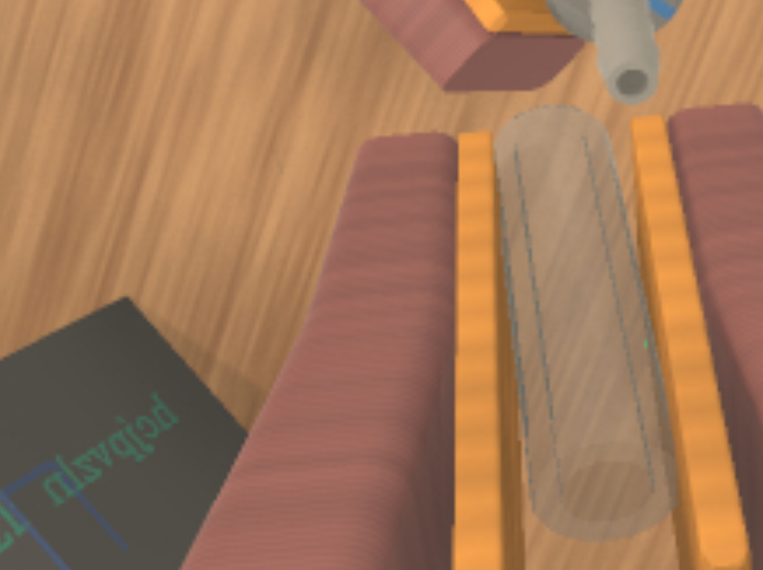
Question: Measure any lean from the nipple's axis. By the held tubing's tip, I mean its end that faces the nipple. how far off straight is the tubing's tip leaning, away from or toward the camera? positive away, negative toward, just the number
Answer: -3.9°

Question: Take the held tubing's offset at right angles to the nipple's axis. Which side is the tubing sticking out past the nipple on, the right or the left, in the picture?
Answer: left

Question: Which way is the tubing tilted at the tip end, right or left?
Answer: Left

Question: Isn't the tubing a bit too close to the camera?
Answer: No
